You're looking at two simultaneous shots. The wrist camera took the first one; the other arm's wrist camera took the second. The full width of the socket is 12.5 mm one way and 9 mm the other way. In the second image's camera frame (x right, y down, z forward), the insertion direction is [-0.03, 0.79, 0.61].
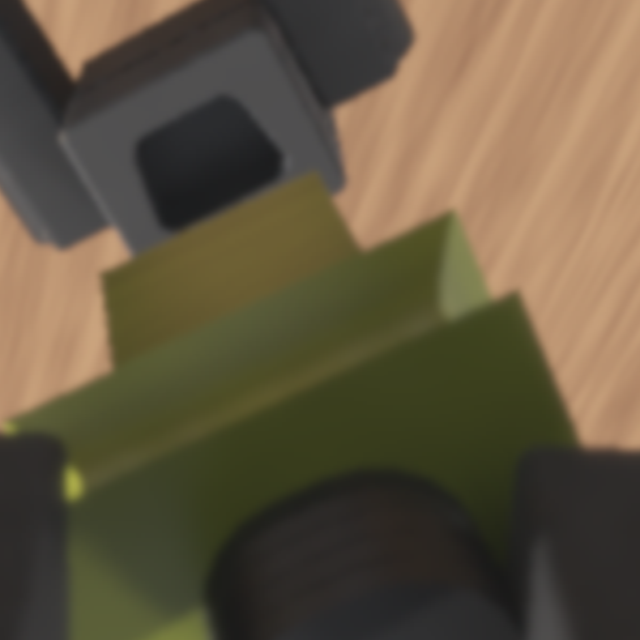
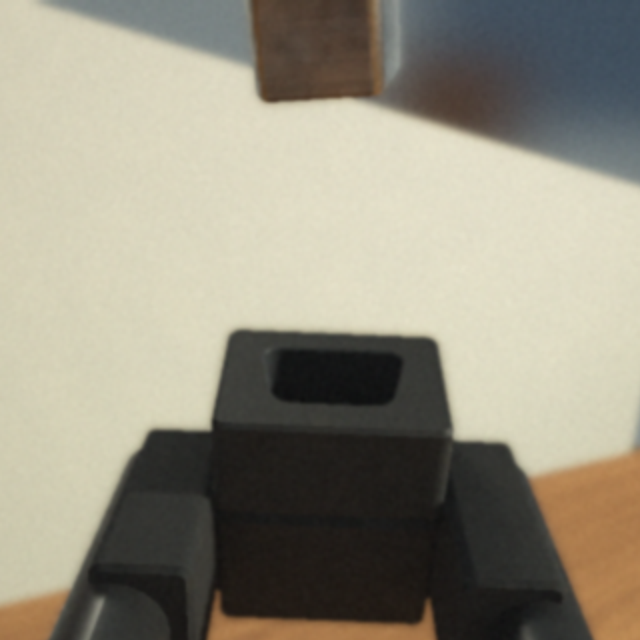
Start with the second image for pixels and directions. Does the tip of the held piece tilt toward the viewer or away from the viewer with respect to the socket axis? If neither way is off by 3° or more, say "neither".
neither
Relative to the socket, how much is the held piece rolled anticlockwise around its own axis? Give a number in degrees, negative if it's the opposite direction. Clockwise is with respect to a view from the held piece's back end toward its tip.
-4
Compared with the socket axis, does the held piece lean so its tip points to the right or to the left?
Right
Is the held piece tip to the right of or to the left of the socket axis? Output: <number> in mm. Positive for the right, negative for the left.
-2
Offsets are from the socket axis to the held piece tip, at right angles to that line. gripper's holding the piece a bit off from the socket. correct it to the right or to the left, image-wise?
to the right
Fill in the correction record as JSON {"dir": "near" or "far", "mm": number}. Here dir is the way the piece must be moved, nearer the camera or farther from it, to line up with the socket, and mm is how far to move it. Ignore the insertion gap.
{"dir": "near", "mm": 1}
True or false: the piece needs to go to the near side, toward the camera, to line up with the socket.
True
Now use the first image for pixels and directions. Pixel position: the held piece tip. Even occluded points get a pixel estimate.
(230, 261)
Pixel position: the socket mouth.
(205, 161)
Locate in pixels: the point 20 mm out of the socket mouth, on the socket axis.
(201, 240)
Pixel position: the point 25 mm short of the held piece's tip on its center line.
(272, 379)
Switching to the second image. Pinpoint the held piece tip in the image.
(323, 86)
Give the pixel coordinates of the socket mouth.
(333, 375)
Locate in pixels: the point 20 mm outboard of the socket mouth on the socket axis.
(345, 142)
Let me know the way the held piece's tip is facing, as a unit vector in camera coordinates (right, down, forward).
[0.09, 0.79, 0.60]
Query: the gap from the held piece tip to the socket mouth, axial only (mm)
23
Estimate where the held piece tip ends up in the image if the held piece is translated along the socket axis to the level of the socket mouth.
(313, 366)
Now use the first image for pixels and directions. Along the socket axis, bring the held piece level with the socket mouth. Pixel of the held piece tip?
(230, 165)
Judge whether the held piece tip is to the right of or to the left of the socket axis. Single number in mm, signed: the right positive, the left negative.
2
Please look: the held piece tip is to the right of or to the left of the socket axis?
Right
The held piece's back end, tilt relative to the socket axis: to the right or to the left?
Right
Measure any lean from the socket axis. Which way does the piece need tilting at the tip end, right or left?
Right
